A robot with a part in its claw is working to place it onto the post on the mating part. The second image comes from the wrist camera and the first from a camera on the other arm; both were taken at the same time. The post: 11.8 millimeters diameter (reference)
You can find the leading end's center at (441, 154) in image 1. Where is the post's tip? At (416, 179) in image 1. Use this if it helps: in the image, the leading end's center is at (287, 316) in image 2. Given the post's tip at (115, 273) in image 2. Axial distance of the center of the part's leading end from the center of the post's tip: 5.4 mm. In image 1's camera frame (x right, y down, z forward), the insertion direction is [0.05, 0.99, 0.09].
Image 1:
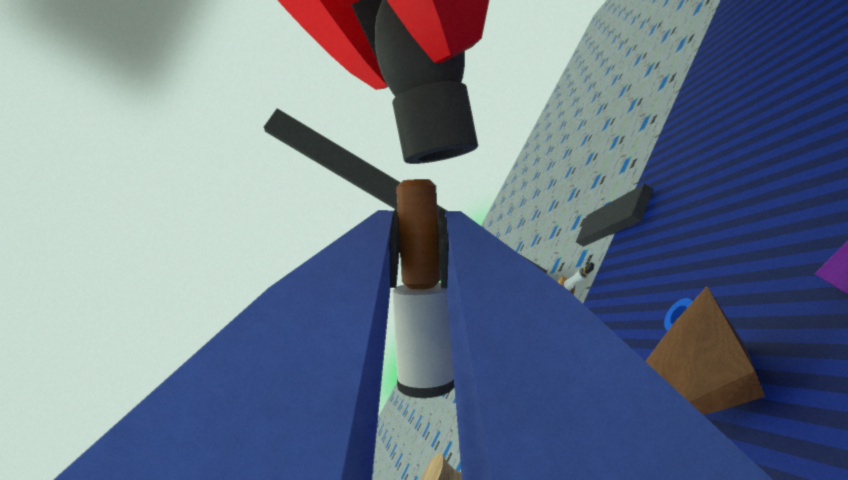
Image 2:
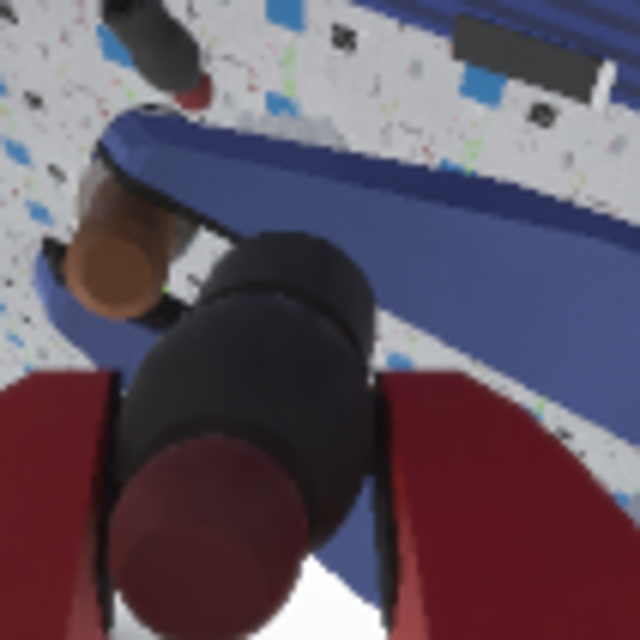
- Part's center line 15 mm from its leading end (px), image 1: (429, 97)
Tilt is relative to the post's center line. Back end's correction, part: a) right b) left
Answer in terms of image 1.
a
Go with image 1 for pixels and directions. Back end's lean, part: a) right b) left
b
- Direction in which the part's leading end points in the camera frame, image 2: [0.16, -0.42, 0.89]
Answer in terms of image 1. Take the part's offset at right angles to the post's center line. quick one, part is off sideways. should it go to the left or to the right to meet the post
to the left
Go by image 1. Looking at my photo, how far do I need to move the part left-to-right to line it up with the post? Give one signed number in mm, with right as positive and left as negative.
-7.2 mm
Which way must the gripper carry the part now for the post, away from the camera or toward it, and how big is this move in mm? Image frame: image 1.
Away from the camera, 17.9 mm.
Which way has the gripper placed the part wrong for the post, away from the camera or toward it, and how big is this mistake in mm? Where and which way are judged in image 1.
Toward the camera, 17.9 mm.
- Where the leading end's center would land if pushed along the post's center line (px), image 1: (442, 176)
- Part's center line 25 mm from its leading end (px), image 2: (252, 417)
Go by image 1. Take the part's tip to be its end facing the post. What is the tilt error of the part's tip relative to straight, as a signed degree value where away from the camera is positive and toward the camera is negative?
-5°
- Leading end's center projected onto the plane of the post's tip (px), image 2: (286, 302)
